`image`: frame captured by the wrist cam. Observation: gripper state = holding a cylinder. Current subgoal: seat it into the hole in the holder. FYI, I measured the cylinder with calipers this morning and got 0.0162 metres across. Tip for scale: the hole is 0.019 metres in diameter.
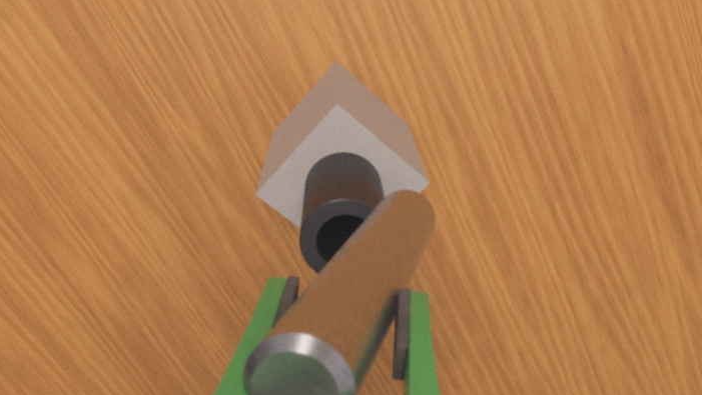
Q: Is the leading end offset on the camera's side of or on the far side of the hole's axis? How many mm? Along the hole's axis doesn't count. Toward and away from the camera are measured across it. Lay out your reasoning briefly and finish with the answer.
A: Leading end at (406, 217), hole at (345, 241)
Gap along the axis ≈ 30.2 mm
Pushed straight in, it lands at (397, 178)
Its miss has a component of 55.7 px towards the camera
Scale that way ≈ 2.91 px/mm
Offset = 55.7 / 2.91 = 19.1 mm
Answer: 19.1 mm to the camera's side
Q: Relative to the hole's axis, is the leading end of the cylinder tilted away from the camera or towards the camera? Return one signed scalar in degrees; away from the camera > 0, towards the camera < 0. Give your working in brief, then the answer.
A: Leading end at (406, 217)
50 mm back along its center line: (366, 280)
If it were straight, that would be at (431, 315)
The difference has a component of 37.7 px towards the camera
At about 4.32 px/mm, that's 37.7 / 4.32 = 8.7 mm
Its rear end leans asin(8.7 / 50) = 10° that way, so its leading end points away from the camera
Answer: 10
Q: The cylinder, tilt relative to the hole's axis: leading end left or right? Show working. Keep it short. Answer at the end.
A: Leading end at (406, 217)
50 mm back along its center line: (366, 280)
If it were straight, that would be at (431, 315)
The difference has a component of 60.2 px left
At about 4.99 px/mm, that's 60.2 / 4.99 = 12.1 mm
Its rear end leans asin(12.1 / 50) = 14° that way, so its leading end points right
Answer: Right
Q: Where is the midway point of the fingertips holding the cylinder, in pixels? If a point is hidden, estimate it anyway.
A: (348, 297)
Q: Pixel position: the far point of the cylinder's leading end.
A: (408, 239)
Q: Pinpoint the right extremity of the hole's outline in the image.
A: (375, 237)
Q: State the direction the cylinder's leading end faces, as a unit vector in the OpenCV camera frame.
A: [0.14, -0.25, 0.96]
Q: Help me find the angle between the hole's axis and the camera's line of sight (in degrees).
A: 26
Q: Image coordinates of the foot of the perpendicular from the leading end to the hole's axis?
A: (347, 288)
